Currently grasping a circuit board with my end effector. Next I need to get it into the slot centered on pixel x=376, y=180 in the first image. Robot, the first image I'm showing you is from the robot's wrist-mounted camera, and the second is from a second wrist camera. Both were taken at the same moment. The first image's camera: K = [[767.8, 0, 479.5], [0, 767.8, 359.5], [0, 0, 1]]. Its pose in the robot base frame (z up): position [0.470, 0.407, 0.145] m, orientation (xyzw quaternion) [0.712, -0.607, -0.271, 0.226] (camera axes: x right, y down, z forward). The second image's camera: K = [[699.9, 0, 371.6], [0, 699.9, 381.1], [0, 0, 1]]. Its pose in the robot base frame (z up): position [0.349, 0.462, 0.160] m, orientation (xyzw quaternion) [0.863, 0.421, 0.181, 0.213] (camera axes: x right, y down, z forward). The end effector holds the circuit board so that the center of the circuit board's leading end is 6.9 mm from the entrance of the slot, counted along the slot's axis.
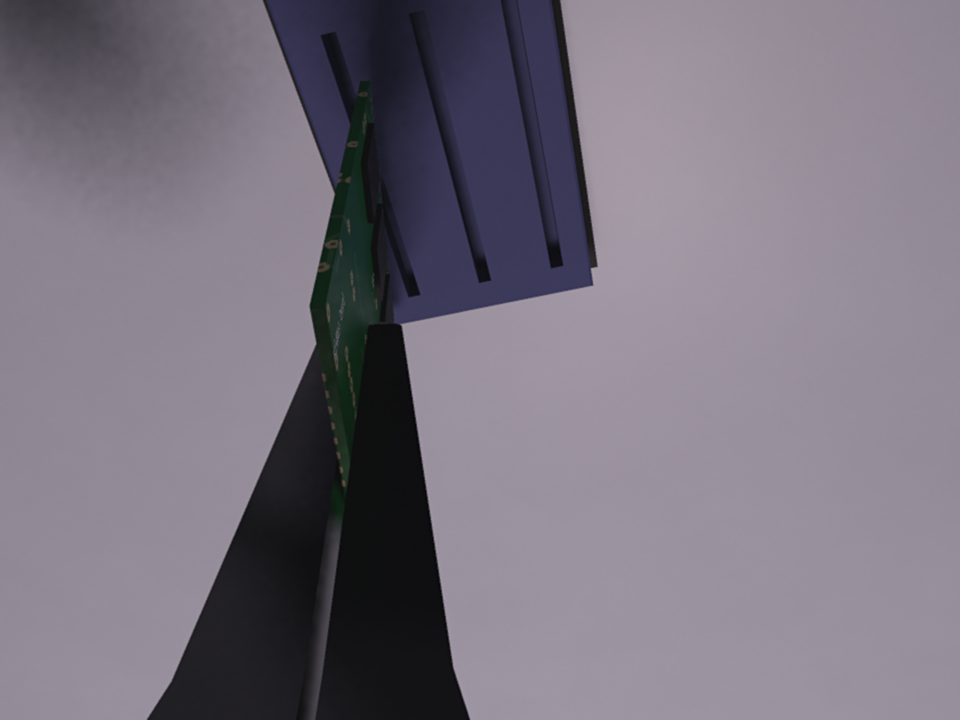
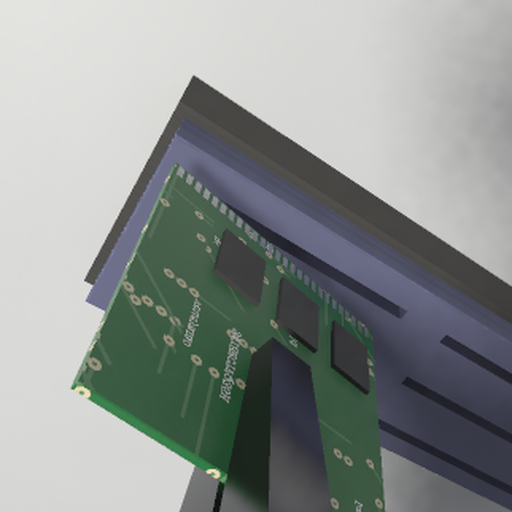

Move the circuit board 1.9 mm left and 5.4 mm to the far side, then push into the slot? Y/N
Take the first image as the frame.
No. That move goes the wrong way. Twist the circuit board 11.6° counterclockwise, as seen from its tail end. Shift the circuit board 1.9 mm left and 5.4 mm to the near side. Then guide it straight in.
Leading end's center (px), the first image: (380, 224)
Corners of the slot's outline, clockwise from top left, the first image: (320, 35), (335, 31), (420, 295), (408, 297)
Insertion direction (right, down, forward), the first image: [-0.04, -0.63, 0.78]
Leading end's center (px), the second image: (280, 256)
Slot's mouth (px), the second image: (303, 255)
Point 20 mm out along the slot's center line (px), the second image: (300, 306)
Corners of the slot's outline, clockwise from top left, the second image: (191, 182), (407, 311), (400, 319), (185, 192)
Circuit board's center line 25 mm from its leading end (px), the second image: (272, 326)
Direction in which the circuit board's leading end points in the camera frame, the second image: [-0.04, -0.63, 0.78]
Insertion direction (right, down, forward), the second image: [-0.04, -0.63, 0.78]
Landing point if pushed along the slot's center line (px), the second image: (282, 240)
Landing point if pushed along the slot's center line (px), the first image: (382, 206)
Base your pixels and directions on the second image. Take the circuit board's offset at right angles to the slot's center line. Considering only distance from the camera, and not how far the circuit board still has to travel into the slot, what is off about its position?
It is too close to the camera
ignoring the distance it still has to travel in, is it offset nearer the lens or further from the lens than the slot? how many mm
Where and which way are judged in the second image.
nearer the lens, 3.0 mm
